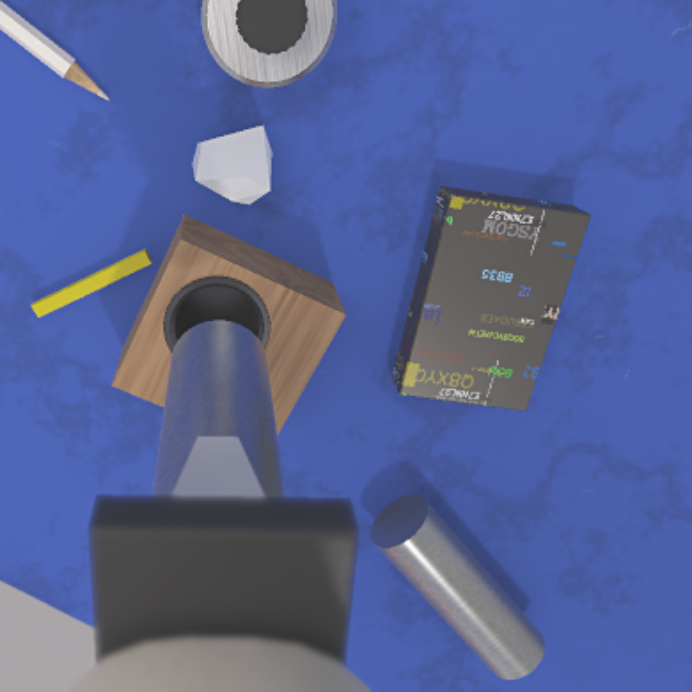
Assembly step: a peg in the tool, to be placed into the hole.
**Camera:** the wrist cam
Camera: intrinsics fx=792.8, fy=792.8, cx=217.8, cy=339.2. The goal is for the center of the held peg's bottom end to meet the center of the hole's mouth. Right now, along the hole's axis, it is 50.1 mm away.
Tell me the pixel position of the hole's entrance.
(216, 328)
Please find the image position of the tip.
(218, 365)
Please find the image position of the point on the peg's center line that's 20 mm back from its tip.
(218, 392)
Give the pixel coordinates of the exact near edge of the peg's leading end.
(219, 320)
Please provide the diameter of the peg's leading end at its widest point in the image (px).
97
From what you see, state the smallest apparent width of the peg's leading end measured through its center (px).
87
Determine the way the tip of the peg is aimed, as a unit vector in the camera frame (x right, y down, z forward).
[0.00, -0.39, 0.92]
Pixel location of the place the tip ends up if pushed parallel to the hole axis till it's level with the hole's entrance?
(219, 311)
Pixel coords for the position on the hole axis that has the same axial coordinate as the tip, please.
(216, 384)
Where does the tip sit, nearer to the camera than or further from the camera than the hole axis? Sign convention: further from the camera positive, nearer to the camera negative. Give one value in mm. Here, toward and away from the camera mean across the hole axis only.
-6.9
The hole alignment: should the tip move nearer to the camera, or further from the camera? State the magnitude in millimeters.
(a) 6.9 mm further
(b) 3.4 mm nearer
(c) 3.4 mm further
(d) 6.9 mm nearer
a
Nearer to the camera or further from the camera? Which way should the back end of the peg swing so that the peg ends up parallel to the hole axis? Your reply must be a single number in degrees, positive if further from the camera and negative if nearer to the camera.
0
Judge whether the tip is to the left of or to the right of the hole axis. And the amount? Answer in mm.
0.8 mm right
